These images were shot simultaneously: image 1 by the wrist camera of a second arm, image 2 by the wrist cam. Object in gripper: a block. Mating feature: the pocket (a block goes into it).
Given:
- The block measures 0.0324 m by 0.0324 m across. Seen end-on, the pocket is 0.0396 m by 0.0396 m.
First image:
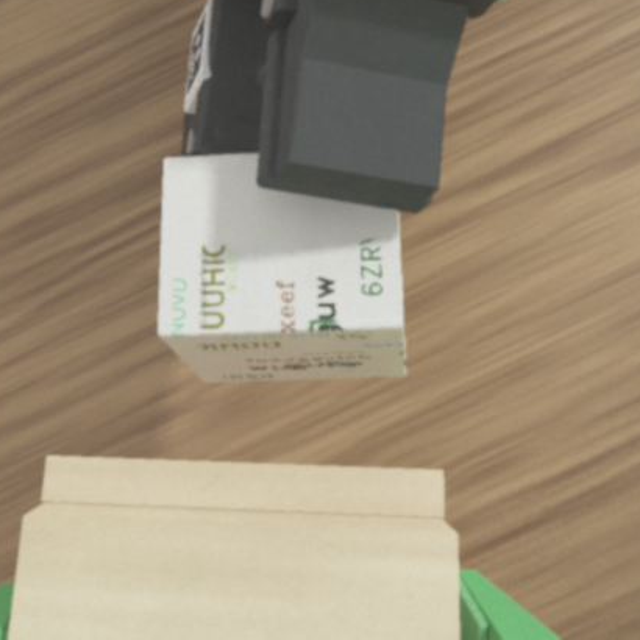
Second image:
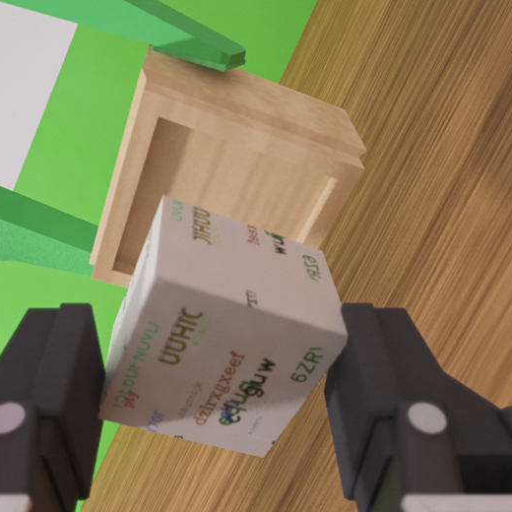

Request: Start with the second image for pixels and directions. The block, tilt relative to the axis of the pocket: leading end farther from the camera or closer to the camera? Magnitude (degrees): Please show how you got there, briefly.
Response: Leading end at (213, 288)
20 mm back along its center line: (216, 356)
If it were straight, that would be at (214, 360)
The difference has a component of 3.9 px closer to the camera
At about 4.02 px/mm, that's 3.9 / 4.02 = 1.0 mm
Its back end leans asin(1.0 / 20) = 3° that way, so its leading end points farther from the camera
=> farther, 3 degrees
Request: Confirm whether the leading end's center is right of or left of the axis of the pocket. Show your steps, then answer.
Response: Leading end at (213, 288), pocket at (218, 227)
Gap along the axis ≈ 17.8 mm
Pushed straight in, it lands at (212, 240)
Its miss has a component of 5.4 px left
Scale that way ≈ 4.41 px/mm
Offset = 5.4 / 4.41 = 1.2 mm
=> left
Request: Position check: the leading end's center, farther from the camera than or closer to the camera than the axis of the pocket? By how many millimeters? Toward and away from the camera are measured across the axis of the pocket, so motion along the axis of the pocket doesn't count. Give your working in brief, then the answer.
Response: The second image: leading end at (213, 288), pocket at (218, 227)
The first image: leading end at (292, 358), pocket at (261, 484)
Let g be the gap along the axis, d the offset away from the second image's camera, and s the offset to the right in the second image
s ≈ -1.2 mm
In the second image it looks 12.3 mm out along the axis: 0.53 g + 0.85 d + 0.01 s = 12.3
In the first image it looks 17.7 mm out along the axis: 1.0 g - 0.03 d - 0.1 s = 17.7
Solving: g = 17.7 mm, d = 3.5 mm
=> farther, 3.5 mm
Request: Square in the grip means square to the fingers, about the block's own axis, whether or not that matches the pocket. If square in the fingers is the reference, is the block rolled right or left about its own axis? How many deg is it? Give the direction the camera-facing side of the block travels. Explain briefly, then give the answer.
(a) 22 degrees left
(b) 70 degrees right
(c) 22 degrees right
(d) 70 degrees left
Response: Across its leading end, its midline runs from (136, 264) to (284, 311)
Square in the fingers, that would run from (133, 290) to (292, 287)
So it's rolled about 22° right
=> c
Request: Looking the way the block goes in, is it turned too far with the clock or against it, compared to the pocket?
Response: With it
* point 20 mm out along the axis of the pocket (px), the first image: (268, 342)
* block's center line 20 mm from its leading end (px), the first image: (291, 227)
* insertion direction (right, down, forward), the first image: [-0.04, 0.93, -0.36]
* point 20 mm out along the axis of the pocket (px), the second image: (219, 282)
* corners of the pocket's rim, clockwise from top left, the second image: (158, 116), (338, 179), (263, 312), (111, 270)
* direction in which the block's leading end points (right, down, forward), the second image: [-0.03, -0.60, 0.80]
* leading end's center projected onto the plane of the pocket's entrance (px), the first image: (287, 485)
